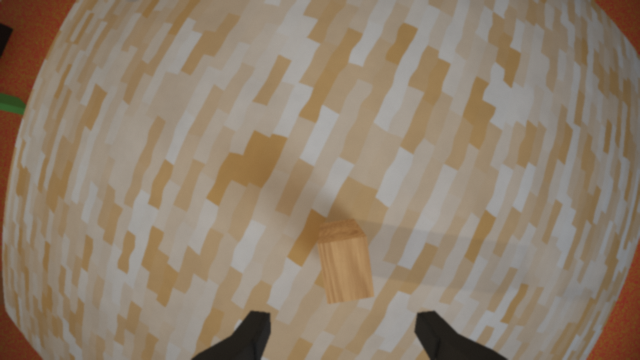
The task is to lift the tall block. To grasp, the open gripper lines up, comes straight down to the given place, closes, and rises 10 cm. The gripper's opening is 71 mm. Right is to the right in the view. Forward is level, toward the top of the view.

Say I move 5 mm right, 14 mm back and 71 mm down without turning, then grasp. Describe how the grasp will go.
It slips out as the fingers close.
